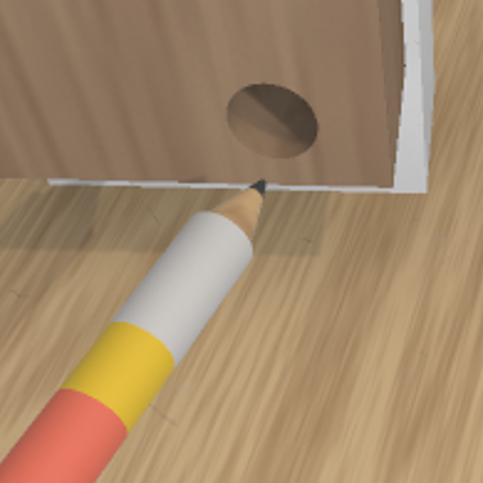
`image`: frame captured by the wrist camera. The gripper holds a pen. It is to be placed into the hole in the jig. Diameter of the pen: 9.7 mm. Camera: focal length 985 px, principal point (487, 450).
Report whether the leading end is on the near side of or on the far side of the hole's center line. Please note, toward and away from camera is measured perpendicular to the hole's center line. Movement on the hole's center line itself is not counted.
Near side
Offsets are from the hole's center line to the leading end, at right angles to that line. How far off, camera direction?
1 mm too close to the camera.
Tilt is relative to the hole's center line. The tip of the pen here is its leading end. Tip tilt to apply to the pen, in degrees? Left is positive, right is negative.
+18°
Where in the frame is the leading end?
(263, 182)
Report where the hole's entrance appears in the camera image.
(272, 122)
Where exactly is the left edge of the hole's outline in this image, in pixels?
(226, 109)
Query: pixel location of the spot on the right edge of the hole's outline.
(317, 135)
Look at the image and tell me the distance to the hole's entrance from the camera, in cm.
16.6 cm
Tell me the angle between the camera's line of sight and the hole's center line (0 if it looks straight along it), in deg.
40
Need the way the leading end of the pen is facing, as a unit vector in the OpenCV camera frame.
[0.34, -0.77, 0.54]
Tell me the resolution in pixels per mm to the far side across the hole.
5.1
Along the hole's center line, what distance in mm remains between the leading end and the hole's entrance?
15 mm
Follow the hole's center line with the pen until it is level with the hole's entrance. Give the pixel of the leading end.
(277, 117)
